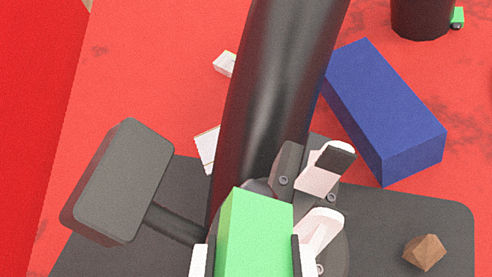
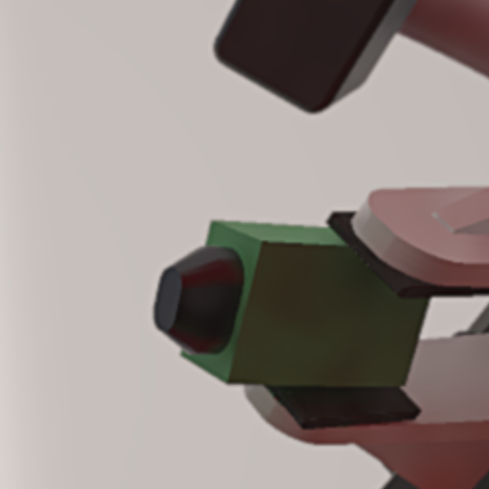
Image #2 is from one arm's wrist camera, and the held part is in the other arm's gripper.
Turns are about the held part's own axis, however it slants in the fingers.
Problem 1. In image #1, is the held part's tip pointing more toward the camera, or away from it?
Away
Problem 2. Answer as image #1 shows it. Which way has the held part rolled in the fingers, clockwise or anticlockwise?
Clockwise
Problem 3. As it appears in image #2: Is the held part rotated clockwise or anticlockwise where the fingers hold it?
Anticlockwise
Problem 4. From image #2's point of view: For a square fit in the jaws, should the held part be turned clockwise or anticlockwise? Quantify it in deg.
Clockwise, 23°
